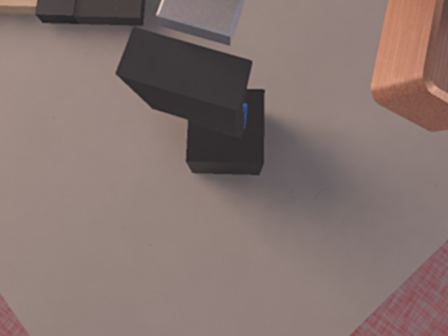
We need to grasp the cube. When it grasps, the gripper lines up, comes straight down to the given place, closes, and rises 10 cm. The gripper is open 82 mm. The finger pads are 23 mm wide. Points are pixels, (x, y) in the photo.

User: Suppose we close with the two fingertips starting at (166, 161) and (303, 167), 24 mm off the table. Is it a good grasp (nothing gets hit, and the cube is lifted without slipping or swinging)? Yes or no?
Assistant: Yes
